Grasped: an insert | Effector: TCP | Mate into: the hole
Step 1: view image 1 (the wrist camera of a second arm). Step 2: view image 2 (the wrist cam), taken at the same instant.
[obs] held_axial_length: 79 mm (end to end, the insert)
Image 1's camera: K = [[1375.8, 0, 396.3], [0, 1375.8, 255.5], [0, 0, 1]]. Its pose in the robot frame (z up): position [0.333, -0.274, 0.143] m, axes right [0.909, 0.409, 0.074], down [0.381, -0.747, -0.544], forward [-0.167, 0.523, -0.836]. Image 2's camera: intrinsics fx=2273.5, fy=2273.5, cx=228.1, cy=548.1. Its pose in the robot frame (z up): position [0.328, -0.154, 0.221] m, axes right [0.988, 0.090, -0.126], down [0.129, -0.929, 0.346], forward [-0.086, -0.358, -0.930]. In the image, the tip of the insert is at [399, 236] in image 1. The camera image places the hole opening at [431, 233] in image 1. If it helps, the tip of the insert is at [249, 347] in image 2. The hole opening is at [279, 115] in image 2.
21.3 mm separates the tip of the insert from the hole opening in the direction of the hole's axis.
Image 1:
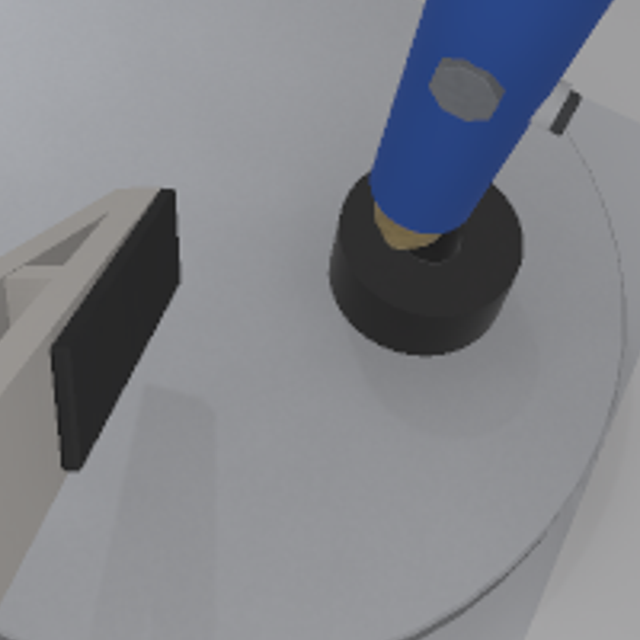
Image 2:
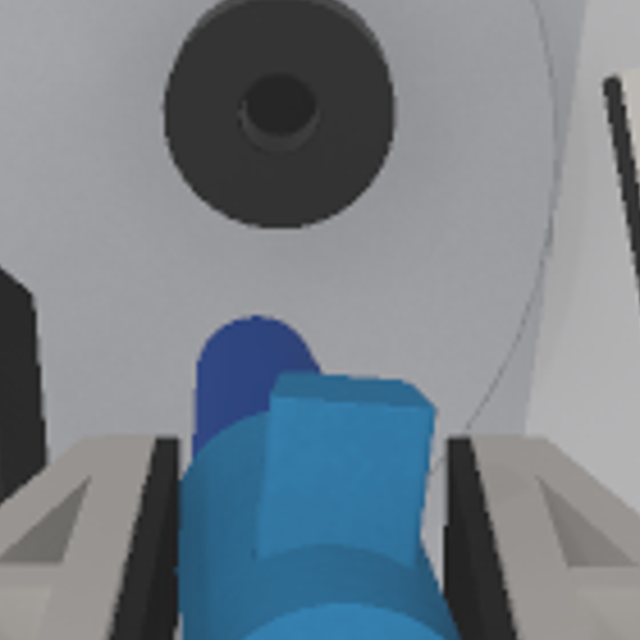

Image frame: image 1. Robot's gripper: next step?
Tilt the insert's tail end 5 degrees left, pivoting on its tip. Move the insert 3.0 mm right and 15.4 mm away from the camera. Then guide it straight in.
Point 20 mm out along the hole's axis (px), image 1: [468, 128]
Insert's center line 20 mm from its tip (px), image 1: [460, 109]
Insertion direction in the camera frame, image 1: [-0.16, 0.51, 0.85]
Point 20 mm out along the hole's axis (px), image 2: [275, 159]
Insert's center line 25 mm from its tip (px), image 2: [269, 433]
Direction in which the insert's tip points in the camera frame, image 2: [-0.05, -0.34, 0.94]
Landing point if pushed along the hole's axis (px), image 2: [255, 284]
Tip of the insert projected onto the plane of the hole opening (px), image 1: [367, 341]
